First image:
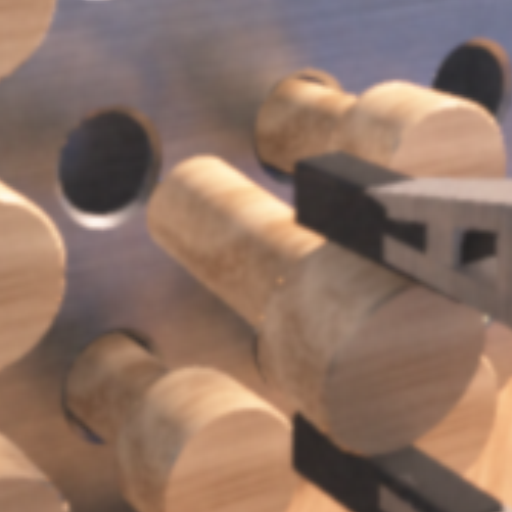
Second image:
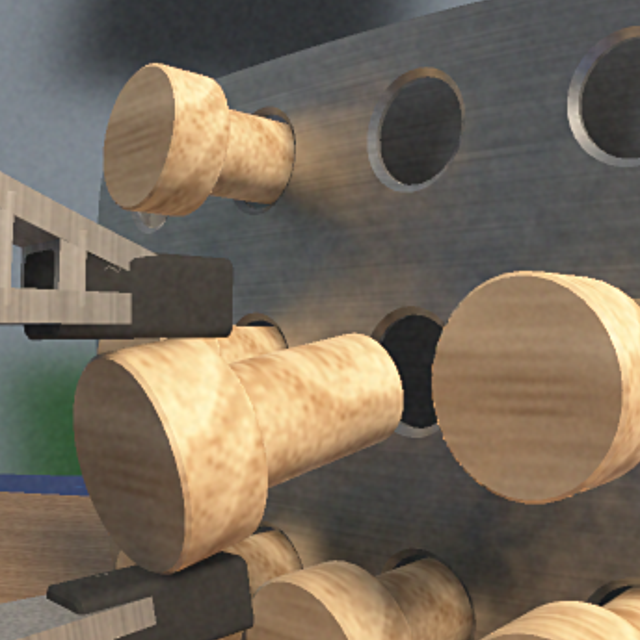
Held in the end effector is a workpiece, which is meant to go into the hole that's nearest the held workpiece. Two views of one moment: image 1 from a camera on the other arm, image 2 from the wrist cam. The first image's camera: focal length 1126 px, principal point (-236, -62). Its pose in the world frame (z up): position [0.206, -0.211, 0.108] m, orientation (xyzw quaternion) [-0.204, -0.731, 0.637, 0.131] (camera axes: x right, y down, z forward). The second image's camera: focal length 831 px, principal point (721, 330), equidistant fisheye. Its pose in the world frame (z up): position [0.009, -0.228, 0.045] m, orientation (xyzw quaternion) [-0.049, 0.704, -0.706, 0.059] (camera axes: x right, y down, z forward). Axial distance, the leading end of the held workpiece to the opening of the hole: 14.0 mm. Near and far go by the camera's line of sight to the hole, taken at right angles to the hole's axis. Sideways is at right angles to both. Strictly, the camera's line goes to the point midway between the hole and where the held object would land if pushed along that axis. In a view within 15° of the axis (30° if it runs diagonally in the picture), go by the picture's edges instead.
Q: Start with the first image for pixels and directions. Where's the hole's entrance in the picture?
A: (109, 166)

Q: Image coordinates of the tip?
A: (184, 199)

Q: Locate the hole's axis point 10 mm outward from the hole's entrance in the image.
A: (148, 186)

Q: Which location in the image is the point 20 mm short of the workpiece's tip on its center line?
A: (278, 271)

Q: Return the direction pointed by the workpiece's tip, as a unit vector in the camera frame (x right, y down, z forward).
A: [-0.31, -0.28, 0.91]

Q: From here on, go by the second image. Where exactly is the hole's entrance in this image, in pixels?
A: (410, 372)

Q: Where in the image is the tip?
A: (368, 386)

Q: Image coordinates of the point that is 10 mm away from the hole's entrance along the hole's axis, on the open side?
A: (368, 374)

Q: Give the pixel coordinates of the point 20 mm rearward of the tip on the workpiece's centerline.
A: (264, 420)

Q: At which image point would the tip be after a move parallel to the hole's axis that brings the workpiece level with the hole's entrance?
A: (428, 381)

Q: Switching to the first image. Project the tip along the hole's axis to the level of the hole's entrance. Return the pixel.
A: (128, 170)

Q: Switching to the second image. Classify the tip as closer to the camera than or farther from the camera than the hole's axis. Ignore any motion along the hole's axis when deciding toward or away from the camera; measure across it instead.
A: Closer

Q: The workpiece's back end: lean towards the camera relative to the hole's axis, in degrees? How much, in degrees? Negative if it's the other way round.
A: -1

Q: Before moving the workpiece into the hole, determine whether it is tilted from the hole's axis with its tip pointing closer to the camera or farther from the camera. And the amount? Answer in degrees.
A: 1° closer

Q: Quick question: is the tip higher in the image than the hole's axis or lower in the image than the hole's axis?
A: Lower

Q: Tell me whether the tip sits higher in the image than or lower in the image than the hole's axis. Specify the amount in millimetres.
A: 1.7 mm lower

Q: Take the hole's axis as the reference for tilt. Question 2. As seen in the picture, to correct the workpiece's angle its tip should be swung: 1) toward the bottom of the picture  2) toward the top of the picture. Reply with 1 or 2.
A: 1

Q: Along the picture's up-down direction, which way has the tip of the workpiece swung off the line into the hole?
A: Upward
